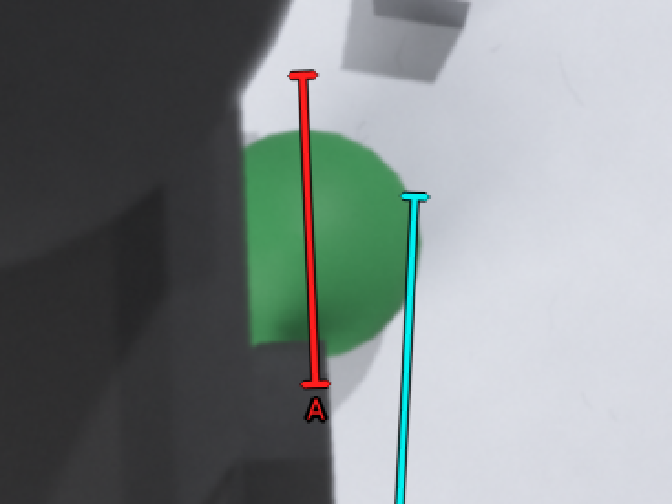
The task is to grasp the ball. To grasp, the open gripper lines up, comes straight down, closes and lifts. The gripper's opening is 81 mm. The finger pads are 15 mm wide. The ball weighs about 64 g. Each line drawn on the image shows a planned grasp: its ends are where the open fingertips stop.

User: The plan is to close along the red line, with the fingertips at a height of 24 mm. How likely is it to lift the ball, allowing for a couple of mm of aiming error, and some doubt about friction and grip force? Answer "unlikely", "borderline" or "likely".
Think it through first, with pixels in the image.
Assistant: Open fingertips: [302, 75] and [315, 384]
Way in: clear.
The fingers overlap it by 35 mm from their tips.
Width at the pads: 59 mm
Once gripped, the pads press on it head-on.
Weight: about 64 g
Center of mass: [305, 244], 1 mm horizontally from the middle of where it's gripped
The pads can hold that.
Answer: likely
